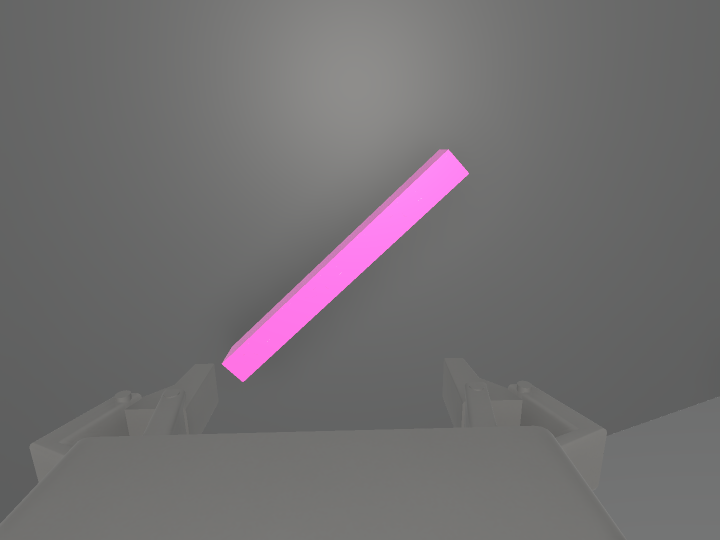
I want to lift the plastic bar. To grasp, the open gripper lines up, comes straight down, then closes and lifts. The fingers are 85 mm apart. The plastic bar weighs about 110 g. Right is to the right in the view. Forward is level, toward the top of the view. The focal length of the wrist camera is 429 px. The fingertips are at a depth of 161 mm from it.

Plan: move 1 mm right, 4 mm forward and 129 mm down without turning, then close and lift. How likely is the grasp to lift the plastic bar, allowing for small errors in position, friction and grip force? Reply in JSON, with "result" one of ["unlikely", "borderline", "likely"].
{"result": "borderline"}

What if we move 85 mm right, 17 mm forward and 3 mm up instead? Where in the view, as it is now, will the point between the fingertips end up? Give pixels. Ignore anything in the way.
[565, 342]

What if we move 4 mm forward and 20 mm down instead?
[332, 348]
